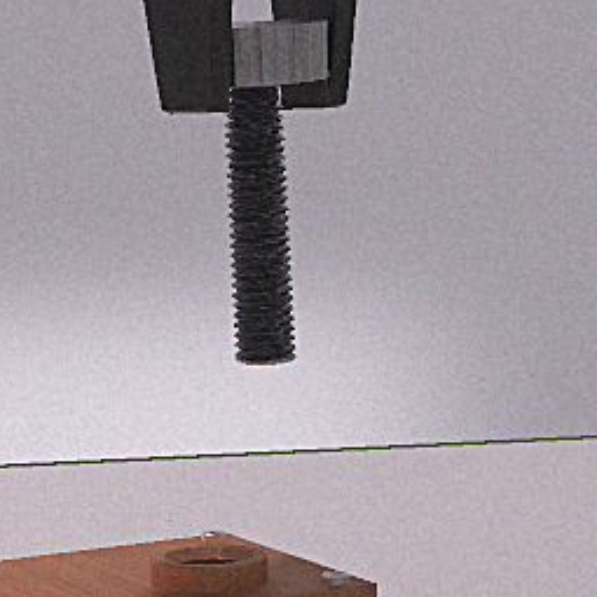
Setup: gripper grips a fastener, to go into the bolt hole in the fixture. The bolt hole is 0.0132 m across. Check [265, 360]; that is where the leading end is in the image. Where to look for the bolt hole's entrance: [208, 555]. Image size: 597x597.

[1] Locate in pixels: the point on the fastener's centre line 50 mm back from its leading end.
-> [253, 100]

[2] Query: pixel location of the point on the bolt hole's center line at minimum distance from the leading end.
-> [201, 368]

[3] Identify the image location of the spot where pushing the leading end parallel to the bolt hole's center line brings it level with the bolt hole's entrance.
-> [272, 542]

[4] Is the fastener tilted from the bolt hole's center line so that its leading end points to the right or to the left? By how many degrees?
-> Right, 1°

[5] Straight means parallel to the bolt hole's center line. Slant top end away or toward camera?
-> away

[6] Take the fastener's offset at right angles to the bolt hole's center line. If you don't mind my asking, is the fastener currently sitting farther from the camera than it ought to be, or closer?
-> farther

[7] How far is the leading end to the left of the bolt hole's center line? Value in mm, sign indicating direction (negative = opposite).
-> -12.2

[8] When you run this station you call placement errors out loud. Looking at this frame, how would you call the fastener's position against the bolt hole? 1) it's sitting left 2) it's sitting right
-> 2

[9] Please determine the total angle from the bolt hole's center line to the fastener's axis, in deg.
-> 4°
